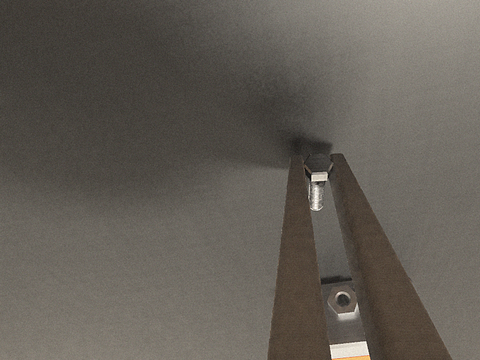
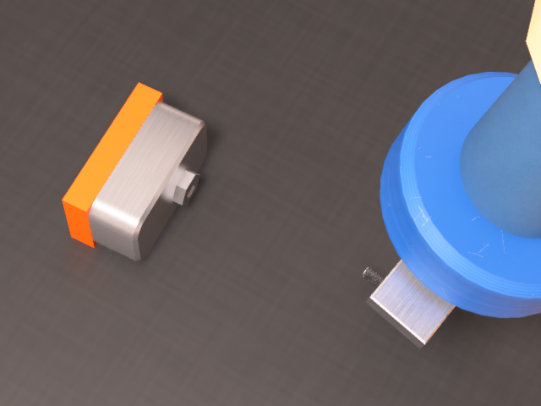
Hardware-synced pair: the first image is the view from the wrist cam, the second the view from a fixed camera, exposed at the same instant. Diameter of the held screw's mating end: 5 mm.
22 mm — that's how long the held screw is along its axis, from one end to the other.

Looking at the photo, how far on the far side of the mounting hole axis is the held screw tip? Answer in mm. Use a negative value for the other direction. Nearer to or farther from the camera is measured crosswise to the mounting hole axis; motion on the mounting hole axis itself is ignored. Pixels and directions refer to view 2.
5

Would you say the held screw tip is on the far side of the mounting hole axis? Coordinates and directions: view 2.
Yes

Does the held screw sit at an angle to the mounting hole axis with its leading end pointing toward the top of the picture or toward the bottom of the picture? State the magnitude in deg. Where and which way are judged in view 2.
Up, 7 degrees

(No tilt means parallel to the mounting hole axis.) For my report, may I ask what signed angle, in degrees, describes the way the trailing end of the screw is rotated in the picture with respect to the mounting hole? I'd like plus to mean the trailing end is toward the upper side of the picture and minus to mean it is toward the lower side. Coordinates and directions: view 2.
-7°

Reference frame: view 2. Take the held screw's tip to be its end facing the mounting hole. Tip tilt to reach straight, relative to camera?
6° toward the camera.

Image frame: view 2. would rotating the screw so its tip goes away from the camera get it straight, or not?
no

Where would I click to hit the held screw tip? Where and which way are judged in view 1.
(315, 204)

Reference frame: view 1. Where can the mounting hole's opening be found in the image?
(342, 299)

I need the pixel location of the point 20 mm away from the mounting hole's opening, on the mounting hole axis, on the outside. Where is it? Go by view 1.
(339, 283)

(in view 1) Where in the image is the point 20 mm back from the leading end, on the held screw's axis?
(318, 166)

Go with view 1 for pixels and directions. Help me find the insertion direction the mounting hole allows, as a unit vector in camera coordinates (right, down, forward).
[0.29, 0.62, 0.73]

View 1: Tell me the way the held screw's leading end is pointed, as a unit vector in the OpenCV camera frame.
[0.13, 0.61, 0.78]

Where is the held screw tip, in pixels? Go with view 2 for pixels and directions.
(365, 271)

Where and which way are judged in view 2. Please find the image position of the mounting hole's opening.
(191, 190)

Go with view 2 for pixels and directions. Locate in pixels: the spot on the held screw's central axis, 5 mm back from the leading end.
(376, 278)

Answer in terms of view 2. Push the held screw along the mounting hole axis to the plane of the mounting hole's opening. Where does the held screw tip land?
(194, 191)

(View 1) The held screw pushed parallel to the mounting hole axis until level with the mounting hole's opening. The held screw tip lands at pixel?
(336, 290)

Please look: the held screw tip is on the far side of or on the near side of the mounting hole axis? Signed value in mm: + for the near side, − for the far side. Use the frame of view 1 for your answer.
-5

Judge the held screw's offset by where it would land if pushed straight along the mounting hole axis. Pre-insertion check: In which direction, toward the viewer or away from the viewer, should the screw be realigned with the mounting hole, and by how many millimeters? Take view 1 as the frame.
Toward the viewer, 5 mm
